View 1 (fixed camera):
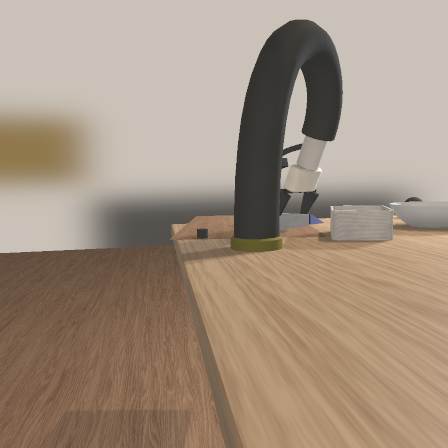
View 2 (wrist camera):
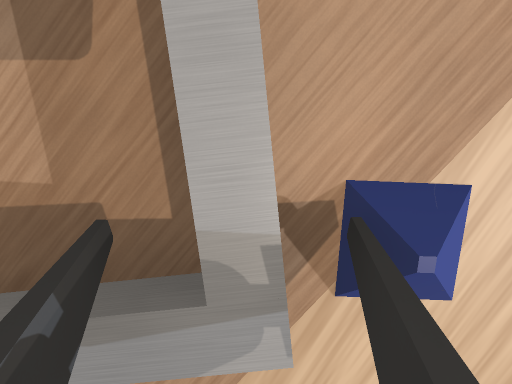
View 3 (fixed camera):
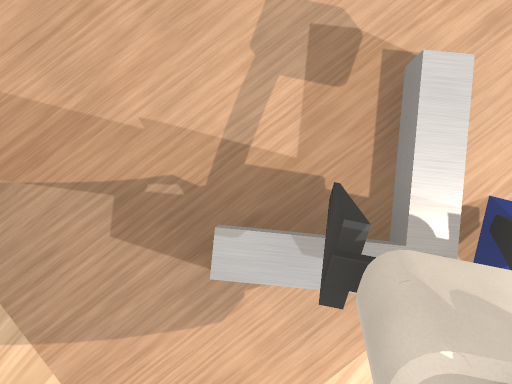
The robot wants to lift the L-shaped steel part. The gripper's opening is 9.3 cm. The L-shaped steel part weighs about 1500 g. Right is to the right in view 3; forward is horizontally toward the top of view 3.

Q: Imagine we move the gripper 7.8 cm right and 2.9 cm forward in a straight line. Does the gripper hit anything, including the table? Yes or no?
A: Yes
